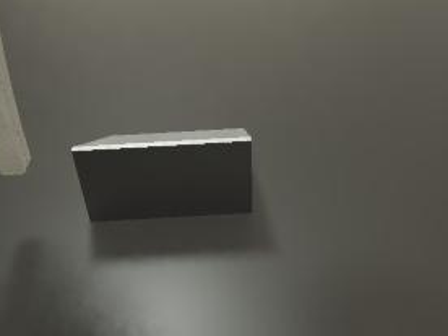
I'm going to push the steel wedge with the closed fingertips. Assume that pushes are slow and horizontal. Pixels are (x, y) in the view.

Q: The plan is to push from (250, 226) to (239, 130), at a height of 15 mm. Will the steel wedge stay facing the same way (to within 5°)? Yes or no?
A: No
